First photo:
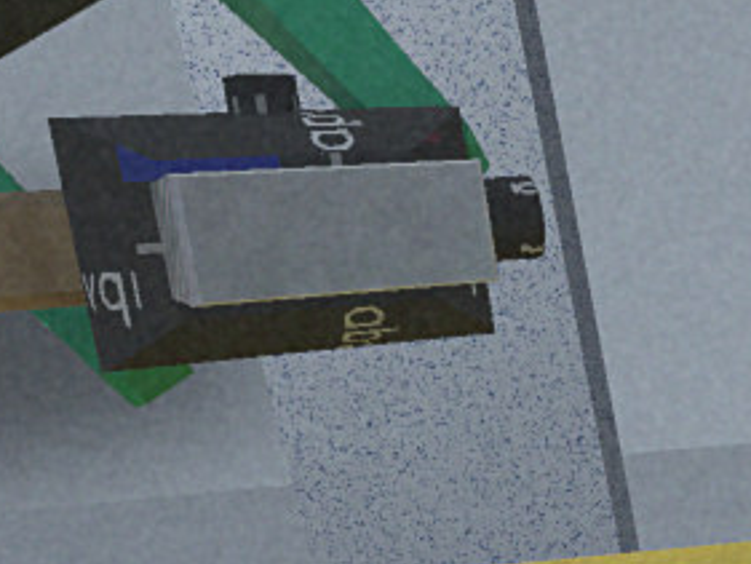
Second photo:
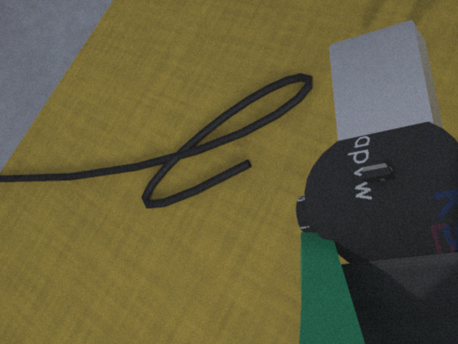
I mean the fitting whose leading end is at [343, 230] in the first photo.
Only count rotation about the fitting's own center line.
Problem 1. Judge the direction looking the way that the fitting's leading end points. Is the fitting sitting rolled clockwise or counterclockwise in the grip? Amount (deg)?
Counterclockwise, 31°
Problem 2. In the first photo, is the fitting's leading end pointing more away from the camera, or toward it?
Toward
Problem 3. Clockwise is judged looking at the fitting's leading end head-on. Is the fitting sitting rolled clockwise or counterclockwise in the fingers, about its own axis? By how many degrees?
Clockwise, 31°
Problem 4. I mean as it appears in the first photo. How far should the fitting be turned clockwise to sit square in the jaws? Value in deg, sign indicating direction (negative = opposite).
-31
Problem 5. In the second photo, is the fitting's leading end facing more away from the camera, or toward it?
Away
